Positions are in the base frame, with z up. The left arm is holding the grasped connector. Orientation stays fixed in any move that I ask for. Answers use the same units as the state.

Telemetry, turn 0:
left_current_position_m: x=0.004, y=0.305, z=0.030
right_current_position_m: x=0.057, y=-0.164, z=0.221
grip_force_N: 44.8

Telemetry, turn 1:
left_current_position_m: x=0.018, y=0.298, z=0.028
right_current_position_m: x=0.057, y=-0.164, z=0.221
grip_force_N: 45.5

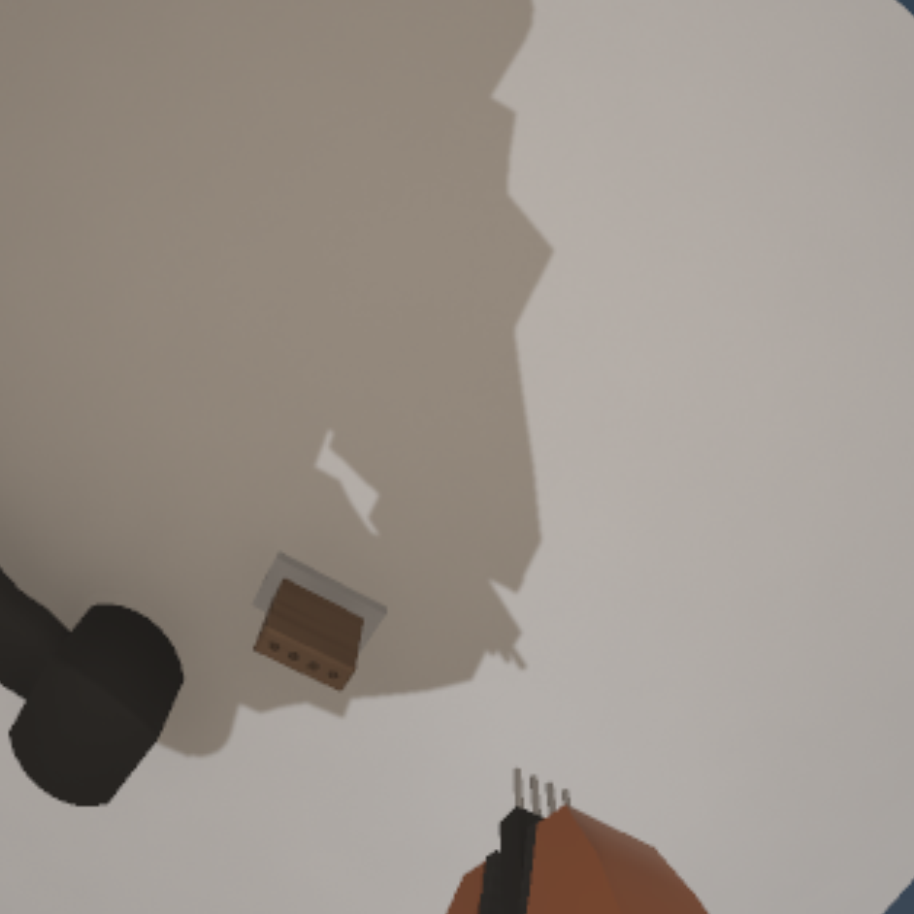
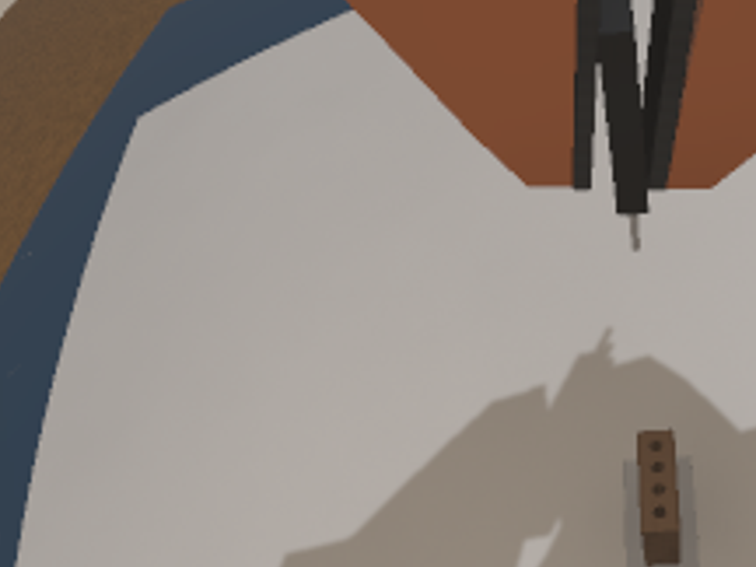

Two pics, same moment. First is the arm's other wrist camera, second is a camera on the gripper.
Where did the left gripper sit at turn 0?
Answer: x=0.004, y=0.305, z=0.030

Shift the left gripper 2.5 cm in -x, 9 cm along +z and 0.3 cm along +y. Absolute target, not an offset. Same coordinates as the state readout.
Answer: x=-0.007, y=0.301, z=0.118
